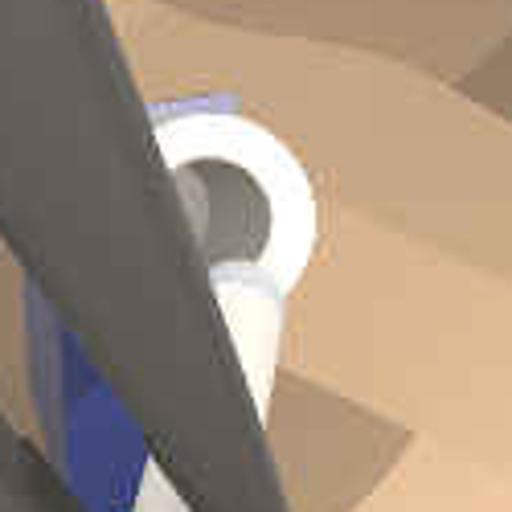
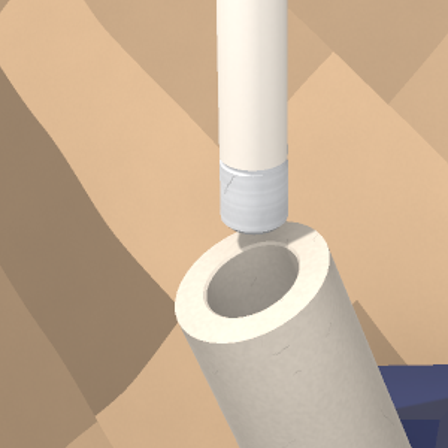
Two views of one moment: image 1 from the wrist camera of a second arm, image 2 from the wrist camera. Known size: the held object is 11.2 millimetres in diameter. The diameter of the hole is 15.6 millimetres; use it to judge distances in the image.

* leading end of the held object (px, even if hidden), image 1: (238, 302)
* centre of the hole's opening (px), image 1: (209, 221)
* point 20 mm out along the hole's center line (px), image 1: (241, 227)
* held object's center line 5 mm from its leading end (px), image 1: (236, 315)
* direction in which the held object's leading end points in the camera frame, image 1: [0.13, -0.31, 0.94]
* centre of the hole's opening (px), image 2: (251, 277)
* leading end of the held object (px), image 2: (254, 220)
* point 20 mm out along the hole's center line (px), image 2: (205, 175)
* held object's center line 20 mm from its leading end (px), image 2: (253, 107)
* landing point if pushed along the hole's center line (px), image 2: (260, 234)
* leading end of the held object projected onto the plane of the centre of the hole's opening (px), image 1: (234, 300)

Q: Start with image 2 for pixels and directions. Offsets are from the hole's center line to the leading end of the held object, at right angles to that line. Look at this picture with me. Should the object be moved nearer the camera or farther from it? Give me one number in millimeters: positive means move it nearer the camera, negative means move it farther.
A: +9.2 mm

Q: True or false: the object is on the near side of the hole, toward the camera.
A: False

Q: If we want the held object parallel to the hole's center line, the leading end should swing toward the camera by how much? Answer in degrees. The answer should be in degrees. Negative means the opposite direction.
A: -1

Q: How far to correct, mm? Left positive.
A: 4.2 mm

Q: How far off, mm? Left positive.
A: -4.2 mm

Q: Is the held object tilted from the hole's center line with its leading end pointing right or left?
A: left

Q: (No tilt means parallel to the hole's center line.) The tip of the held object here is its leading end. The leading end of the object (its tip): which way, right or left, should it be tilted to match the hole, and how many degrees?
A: Right, 21°

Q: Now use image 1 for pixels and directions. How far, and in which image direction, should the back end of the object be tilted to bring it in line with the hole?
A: 14° to the right

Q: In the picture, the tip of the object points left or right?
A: right
